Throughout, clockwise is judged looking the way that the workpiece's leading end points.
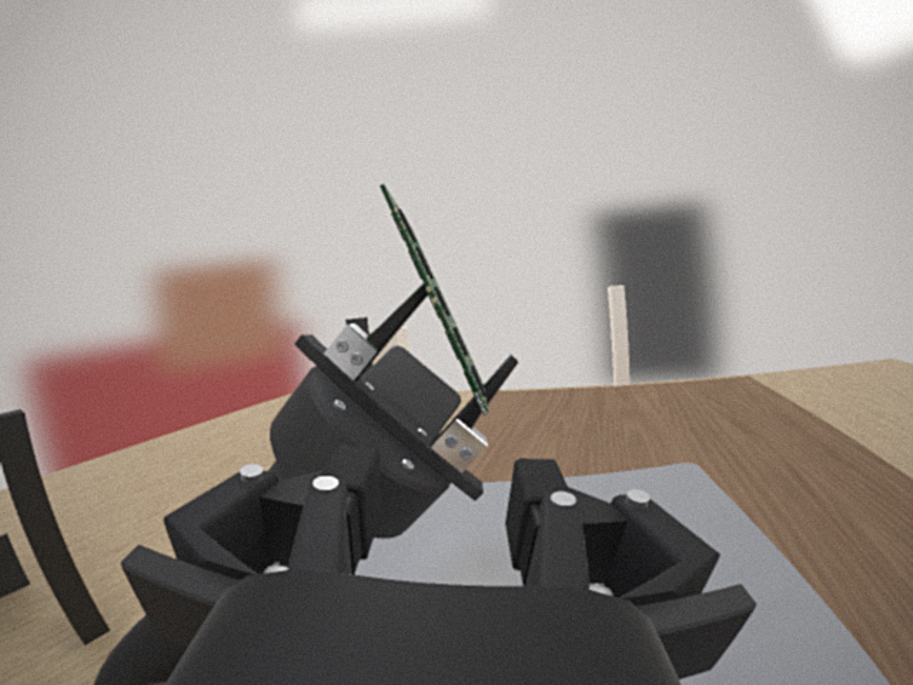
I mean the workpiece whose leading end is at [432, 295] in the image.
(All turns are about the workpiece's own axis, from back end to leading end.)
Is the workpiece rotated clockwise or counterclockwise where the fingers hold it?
counterclockwise

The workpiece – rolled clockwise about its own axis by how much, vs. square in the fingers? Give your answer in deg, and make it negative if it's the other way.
-25
